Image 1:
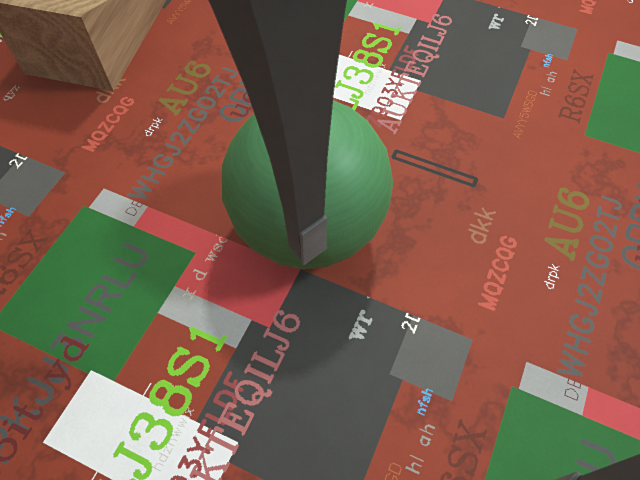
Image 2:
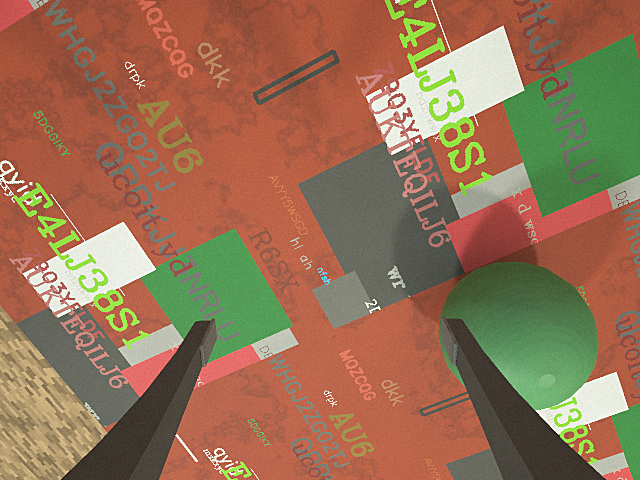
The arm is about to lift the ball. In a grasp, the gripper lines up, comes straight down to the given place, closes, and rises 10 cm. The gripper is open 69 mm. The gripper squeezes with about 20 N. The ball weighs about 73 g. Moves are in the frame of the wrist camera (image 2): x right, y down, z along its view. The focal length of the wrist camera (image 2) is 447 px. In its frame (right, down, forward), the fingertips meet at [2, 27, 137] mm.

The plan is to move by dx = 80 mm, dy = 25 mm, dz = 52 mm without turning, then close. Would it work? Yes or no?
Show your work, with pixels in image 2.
Open fingertips: [432, 363] and [596, 362]
Their height above the table: 37 mm
Way in: clear.
The fingers overlap it by 24 mm from their tips.
Width at the pads: 57 mm
Once gripped, the pads press on it about 20° from head-on.
Weight: about 73 g
Center of mass: [513, 333], 11 mm horizontally from the middle of where it's gripped
The pads can hold that.
Answer: Yes
